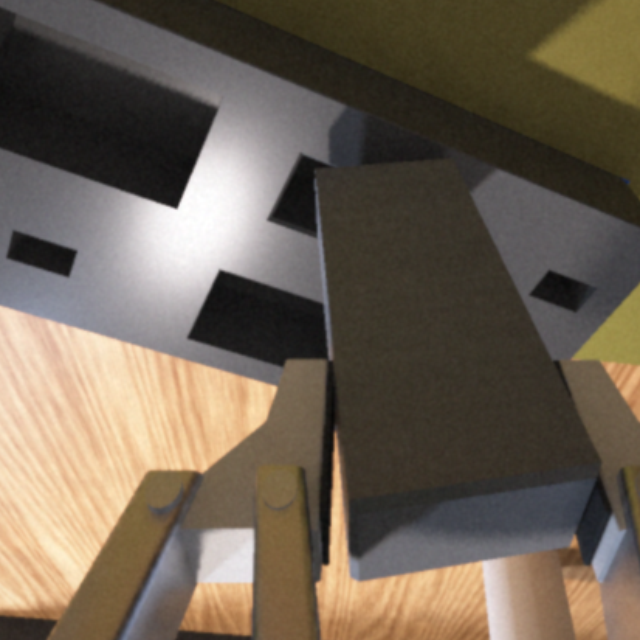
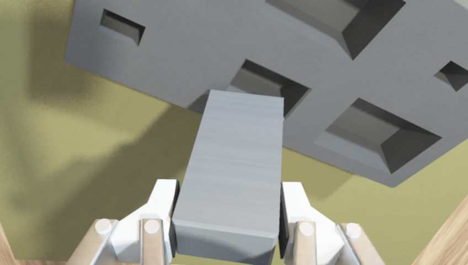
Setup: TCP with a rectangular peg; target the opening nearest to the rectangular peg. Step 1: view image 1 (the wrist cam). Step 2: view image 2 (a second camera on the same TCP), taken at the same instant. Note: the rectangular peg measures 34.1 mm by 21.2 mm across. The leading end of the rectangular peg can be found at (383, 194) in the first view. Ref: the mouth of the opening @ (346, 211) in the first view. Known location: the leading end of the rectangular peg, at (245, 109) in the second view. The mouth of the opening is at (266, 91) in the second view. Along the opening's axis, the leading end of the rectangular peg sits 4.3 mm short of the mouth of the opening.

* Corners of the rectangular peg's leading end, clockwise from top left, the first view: (319, 169), (446, 159), (440, 218), (321, 228)
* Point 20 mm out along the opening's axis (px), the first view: (346, 263)
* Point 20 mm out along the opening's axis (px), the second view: (268, 120)
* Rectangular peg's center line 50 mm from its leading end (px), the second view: (232, 190)
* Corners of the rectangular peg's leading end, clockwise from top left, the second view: (213, 90), (280, 97), (275, 127), (213, 120)
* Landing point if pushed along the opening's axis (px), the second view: (245, 103)
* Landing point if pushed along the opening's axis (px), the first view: (382, 185)
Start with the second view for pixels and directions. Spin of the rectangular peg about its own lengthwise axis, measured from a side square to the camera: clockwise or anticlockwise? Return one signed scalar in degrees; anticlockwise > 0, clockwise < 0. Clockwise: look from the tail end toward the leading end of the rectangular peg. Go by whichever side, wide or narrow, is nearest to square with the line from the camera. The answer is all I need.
+3
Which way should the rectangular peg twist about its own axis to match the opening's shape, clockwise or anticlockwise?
Clockwise
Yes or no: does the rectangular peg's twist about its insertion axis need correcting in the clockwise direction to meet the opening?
Yes
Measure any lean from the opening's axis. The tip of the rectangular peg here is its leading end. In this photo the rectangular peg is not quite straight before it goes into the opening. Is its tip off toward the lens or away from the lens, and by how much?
Away from the lens, 4°
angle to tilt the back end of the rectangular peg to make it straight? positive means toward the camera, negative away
-4°
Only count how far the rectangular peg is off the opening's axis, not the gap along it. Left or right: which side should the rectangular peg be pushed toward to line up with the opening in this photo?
right
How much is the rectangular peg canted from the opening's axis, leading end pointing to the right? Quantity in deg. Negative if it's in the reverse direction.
+6
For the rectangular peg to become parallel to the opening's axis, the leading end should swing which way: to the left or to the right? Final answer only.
Left
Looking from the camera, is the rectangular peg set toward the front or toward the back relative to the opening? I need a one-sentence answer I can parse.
It is set toward the back.
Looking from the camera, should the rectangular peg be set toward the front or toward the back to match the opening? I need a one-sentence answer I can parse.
It should be set toward the front.
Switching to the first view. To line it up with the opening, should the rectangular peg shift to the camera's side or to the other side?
the other side
